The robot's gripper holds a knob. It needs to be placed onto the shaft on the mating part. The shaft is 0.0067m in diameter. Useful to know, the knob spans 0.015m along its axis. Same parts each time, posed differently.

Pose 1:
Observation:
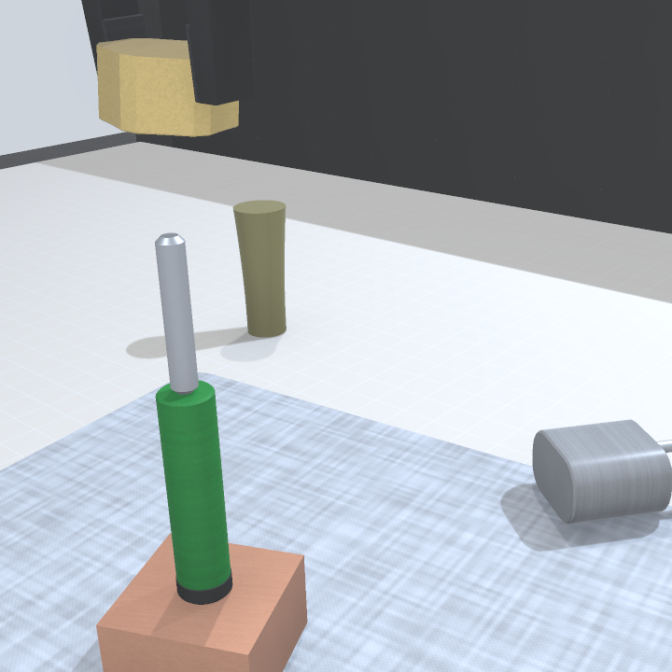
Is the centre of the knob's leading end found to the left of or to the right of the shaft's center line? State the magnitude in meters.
0.0026 m right
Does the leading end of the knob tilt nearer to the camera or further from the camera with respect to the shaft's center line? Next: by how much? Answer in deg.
3° further
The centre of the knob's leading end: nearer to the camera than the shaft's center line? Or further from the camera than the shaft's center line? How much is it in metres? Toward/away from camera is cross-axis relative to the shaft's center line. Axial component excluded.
0.0016 m further
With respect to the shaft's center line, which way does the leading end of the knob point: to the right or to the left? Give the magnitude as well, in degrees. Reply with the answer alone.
5° left
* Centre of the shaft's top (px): (169, 235)
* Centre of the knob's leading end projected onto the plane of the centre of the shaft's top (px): (180, 232)

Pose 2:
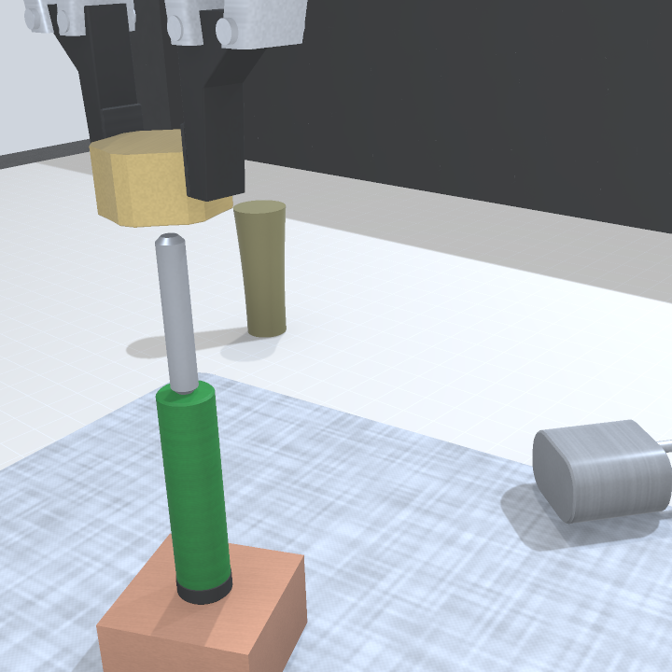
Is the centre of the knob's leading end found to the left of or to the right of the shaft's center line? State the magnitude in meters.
0.0000 m
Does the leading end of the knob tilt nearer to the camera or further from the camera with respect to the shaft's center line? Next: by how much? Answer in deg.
0°
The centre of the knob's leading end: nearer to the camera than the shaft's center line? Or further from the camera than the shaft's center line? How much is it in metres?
0.0000 m
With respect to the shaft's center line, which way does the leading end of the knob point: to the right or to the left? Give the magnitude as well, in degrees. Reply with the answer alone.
0°
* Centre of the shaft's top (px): (169, 235)
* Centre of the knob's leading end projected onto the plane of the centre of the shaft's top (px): (169, 235)

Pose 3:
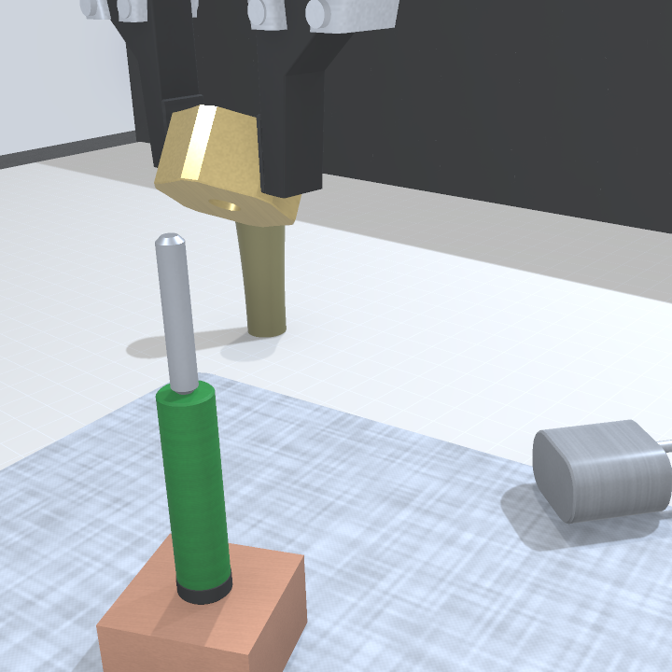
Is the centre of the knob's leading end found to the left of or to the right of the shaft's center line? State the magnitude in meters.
0.0123 m right
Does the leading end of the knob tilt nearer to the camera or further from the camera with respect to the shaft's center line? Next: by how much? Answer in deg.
27° nearer
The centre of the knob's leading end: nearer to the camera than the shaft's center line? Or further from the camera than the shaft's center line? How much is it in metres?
0.0170 m nearer
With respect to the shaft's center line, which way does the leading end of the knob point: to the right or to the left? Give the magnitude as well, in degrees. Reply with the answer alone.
19° left
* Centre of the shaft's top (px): (169, 235)
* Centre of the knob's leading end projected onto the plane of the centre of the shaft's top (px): (228, 253)

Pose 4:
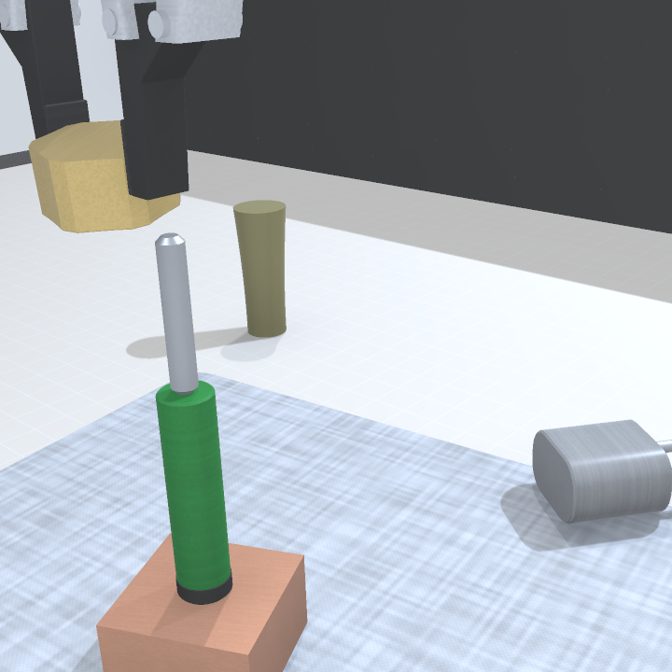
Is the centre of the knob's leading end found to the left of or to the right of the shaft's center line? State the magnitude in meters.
0.0115 m left
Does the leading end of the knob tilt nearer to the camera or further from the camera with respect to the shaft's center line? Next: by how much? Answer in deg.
7° further
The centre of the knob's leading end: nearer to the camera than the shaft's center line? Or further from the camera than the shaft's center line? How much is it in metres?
0.0009 m nearer
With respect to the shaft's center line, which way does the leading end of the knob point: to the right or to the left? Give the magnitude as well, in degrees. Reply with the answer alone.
2° right
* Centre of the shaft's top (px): (169, 235)
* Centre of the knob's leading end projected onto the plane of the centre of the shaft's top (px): (116, 241)

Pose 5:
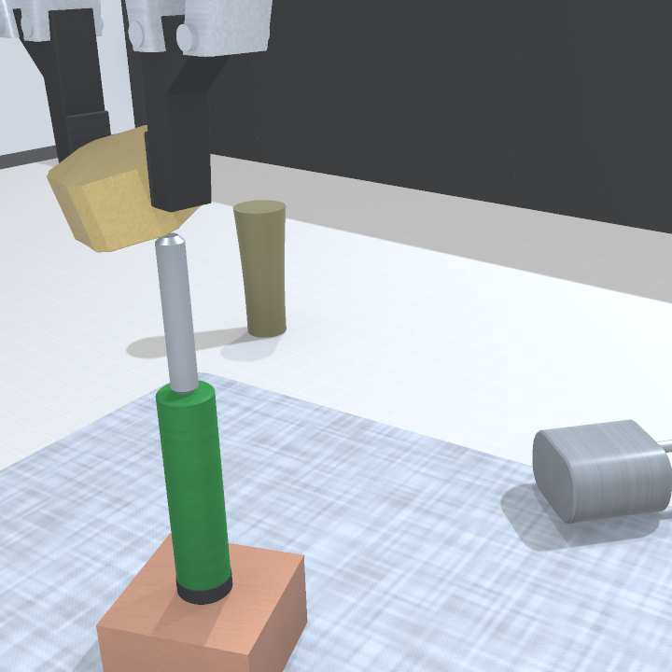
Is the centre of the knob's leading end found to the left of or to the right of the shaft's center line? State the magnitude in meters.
0.0056 m left
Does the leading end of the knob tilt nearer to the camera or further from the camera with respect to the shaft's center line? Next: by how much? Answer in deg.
7° further
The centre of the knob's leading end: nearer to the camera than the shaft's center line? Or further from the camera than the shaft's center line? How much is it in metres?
0.0038 m nearer
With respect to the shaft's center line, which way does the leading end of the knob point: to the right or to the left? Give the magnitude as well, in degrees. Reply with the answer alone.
15° right
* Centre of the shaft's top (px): (169, 235)
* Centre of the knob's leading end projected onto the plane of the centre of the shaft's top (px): (144, 242)

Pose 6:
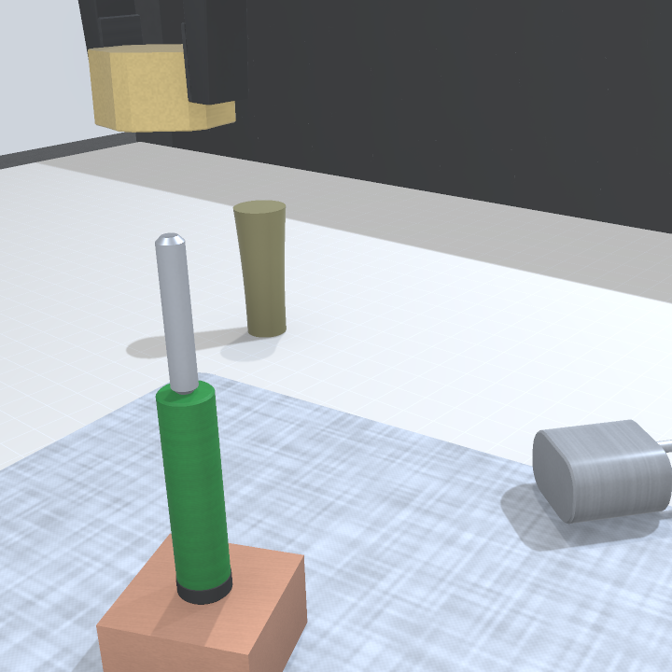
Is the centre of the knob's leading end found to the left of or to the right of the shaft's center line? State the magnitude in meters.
0.0018 m right
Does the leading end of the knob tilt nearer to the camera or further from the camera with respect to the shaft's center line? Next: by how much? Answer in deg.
2° nearer
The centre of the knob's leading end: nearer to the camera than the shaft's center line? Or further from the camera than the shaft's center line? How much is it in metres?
0.0006 m nearer
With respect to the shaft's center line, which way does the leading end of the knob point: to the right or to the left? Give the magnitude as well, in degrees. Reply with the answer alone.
1° left
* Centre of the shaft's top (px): (169, 235)
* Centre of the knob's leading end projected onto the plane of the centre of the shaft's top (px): (177, 235)

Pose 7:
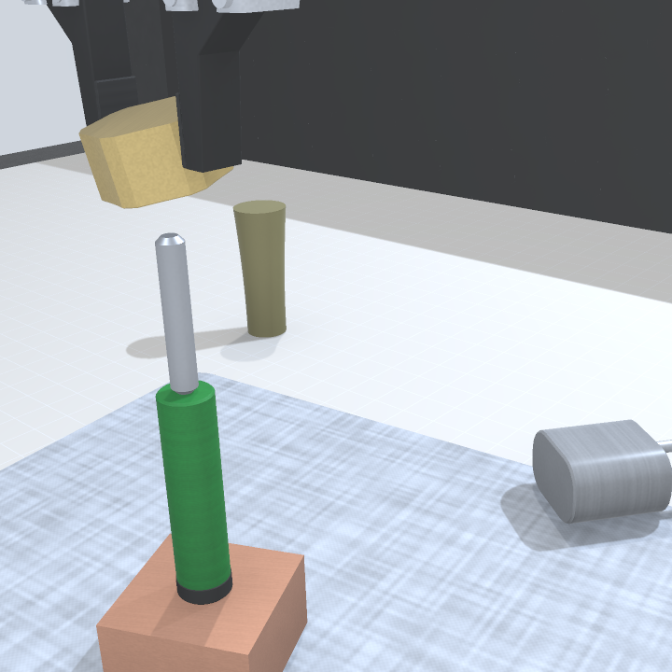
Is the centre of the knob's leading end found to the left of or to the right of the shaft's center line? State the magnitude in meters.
0.0010 m right
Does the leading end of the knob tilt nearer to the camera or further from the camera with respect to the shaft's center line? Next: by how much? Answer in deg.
2° further
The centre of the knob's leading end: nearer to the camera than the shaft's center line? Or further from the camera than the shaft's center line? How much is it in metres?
0.0008 m nearer
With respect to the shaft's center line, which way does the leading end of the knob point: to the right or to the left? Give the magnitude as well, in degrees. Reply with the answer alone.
11° right
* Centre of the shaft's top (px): (169, 235)
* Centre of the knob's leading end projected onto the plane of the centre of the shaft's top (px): (173, 235)
